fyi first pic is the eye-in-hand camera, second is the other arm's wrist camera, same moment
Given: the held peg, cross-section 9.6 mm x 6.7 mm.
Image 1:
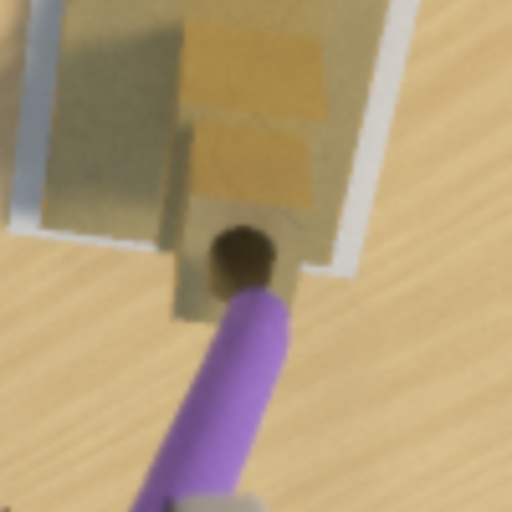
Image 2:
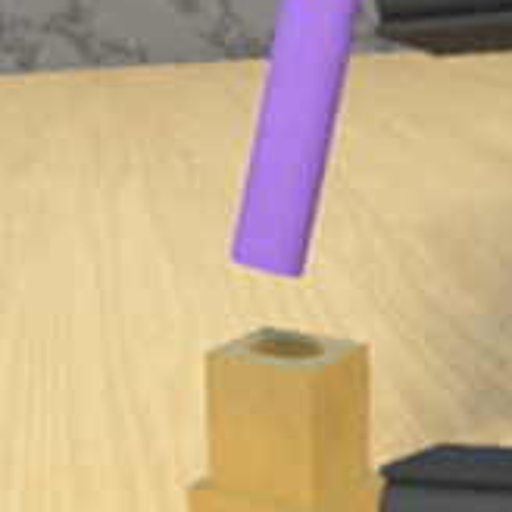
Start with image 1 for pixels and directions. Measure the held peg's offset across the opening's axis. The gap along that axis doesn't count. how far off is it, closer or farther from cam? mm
farther, 2 mm

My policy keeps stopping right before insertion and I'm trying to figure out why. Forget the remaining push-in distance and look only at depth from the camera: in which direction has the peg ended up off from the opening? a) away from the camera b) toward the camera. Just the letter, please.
a

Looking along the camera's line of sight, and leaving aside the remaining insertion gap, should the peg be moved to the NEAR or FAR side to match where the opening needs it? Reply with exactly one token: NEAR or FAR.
NEAR

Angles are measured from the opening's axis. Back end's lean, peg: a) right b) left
b

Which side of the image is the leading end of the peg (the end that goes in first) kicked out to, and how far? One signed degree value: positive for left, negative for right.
-10°

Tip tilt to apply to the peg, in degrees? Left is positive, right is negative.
+10°

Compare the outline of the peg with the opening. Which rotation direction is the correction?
Clockwise

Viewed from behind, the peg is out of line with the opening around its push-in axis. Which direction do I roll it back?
Clockwise

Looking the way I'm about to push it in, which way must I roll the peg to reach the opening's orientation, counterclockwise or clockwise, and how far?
Clockwise, 10°.

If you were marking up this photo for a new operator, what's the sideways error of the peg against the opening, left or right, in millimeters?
Right, 2 mm

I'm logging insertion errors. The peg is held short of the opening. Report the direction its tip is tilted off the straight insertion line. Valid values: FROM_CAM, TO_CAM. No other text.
FROM_CAM

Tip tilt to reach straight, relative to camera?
11° toward the camera.
